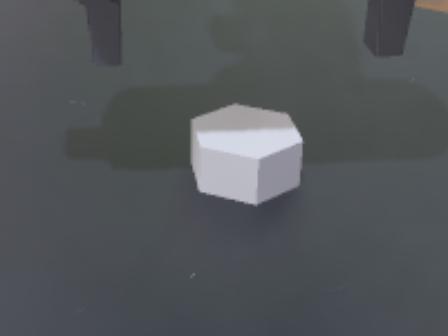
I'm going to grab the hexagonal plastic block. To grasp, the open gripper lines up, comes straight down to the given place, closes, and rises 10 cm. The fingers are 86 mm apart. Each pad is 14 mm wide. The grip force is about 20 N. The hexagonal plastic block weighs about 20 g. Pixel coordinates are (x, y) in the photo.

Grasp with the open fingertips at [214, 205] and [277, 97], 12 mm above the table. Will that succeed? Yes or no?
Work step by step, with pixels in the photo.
Way in: clear.
The fingers overlap it by 7 mm from their tips.
Width at the pads: 36 mm
Once gripped, the pads press on it head-on.
Weight: about 20 g
Center of mass: [244, 151], 1 mm horizontally from the middle of where it's gripped
The pads can hold that.
Answer: Yes
